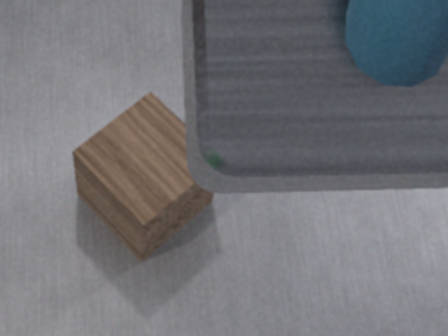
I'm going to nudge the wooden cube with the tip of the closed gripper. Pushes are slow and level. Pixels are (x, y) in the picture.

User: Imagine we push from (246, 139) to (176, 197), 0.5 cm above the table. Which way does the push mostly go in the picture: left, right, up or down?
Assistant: left

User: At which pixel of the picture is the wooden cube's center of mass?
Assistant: (145, 177)

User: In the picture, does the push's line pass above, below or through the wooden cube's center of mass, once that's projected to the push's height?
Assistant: Below it

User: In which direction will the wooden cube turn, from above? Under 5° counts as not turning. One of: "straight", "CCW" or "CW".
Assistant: CW
